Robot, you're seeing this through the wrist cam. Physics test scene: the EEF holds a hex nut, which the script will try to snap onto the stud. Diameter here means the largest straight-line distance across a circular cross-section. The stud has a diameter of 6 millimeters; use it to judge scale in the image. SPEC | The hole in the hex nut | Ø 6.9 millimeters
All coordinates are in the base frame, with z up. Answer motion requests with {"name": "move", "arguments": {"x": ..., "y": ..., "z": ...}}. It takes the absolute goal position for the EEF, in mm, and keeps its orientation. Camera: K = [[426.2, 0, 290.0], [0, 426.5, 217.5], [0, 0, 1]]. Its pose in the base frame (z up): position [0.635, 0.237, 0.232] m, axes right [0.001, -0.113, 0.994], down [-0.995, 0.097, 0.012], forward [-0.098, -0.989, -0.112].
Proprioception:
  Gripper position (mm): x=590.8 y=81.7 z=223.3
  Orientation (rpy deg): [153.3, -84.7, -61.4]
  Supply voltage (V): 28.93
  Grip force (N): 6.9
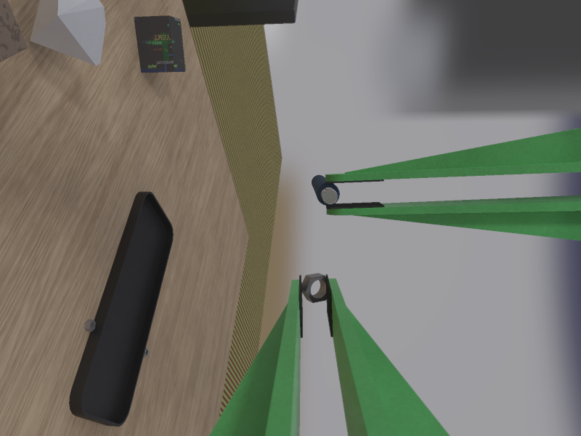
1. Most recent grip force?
6.9 N
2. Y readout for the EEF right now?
81.7
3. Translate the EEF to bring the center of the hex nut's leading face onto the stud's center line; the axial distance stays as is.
{"name": "move", "arguments": {"x": 624.5, "y": 82.2, "z": 230.0}}
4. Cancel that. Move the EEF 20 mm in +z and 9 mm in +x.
{"name": "move", "arguments": {"x": 599.8, "y": 81.7, "z": 243.3}}
